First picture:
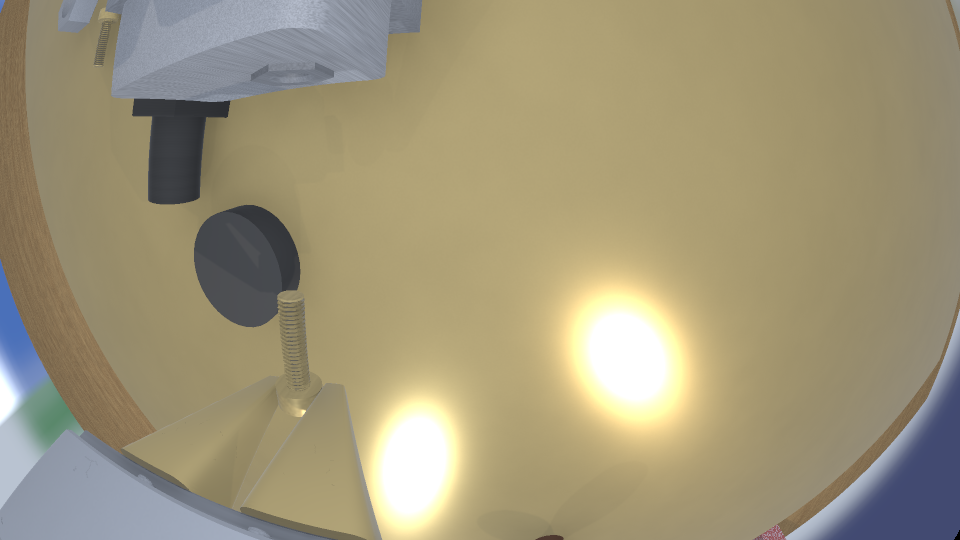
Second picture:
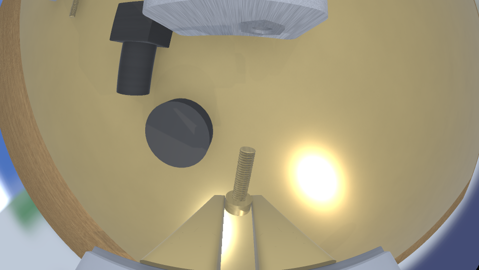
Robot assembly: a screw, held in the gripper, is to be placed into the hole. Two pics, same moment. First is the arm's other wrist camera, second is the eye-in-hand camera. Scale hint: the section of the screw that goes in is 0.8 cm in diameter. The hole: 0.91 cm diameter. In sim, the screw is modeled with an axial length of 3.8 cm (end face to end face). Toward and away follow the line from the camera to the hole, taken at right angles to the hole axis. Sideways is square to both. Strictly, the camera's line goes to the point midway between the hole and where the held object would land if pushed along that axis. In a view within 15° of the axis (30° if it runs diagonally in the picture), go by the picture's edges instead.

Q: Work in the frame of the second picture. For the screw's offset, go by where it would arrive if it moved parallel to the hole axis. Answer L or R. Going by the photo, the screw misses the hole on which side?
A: L

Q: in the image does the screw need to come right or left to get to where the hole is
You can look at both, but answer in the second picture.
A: right

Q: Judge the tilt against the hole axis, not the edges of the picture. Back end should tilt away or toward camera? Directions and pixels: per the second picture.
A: away

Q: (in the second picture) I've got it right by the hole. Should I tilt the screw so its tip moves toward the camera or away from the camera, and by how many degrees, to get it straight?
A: Tip toward the camera, 4°

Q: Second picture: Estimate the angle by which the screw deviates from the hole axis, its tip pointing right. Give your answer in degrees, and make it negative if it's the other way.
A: 5

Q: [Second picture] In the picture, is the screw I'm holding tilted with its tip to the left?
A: No

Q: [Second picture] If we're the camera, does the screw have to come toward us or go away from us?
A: away from us

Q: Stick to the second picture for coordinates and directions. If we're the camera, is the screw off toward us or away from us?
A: toward us
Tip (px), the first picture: [290, 295]
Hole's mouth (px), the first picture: [292, 78]
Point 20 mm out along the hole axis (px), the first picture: [290, 157]
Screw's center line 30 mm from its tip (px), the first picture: [298, 384]
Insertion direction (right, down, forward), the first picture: [0.05, -0.94, -0.33]
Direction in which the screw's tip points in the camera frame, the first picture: [0.14, -0.95, -0.27]
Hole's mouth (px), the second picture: [261, 30]
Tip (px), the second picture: [247, 149]
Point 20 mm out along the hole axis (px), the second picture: [259, 73]
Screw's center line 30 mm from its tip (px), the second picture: [238, 198]
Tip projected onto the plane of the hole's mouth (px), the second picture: [255, 29]
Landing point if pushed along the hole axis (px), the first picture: [279, 79]
